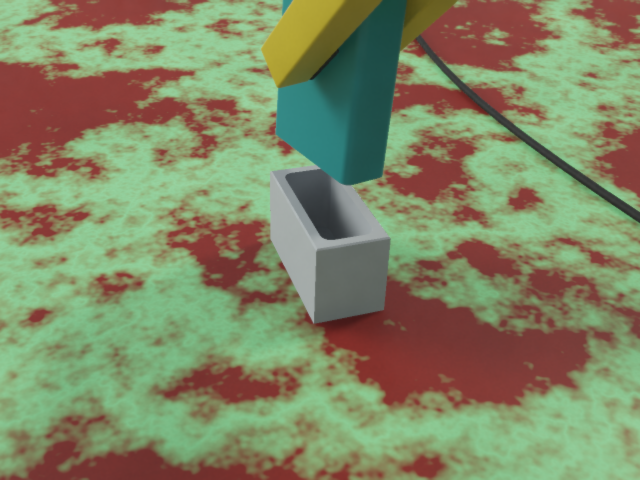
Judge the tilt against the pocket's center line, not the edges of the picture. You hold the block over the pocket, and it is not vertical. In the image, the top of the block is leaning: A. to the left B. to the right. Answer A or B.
B
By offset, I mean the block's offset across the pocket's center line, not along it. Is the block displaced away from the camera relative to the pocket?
Yes
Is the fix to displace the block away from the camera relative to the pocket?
No
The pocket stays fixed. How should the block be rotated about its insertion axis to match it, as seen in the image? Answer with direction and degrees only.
clockwise 15.2 degrees
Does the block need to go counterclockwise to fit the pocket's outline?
No
